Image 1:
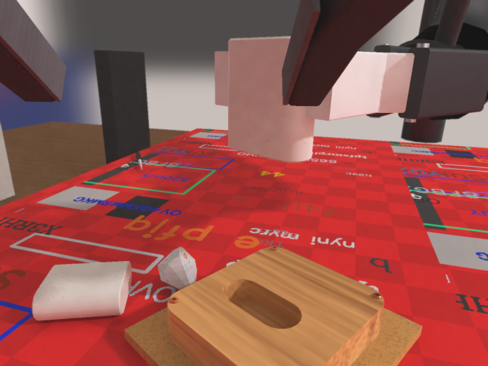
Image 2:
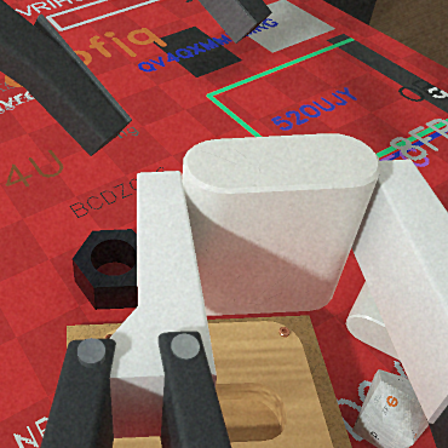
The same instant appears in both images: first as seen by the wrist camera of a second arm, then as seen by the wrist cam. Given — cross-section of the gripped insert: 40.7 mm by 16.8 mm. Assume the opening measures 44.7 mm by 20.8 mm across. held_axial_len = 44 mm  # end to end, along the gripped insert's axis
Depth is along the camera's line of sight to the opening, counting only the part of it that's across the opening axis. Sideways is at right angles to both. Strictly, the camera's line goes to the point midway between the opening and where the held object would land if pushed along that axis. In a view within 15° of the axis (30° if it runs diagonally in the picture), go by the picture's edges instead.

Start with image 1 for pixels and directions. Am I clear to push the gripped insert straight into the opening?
Yes. It's lined up and straight, so guide it straight in.
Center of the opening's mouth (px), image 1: (260, 301)
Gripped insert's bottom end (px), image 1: (267, 152)
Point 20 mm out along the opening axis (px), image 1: (261, 265)
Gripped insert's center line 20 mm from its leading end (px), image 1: (269, 103)
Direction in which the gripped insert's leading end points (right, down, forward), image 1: [-0.01, 0.94, 0.34]
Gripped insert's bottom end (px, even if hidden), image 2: (252, 287)
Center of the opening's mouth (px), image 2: (222, 412)
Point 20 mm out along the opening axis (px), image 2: (228, 384)
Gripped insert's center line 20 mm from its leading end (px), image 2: (264, 236)
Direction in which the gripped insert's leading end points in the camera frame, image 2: [0.04, 0.72, 0.69]
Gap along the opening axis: 74.2 mm
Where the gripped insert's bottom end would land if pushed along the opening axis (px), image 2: (222, 415)
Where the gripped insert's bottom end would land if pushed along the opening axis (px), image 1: (261, 300)
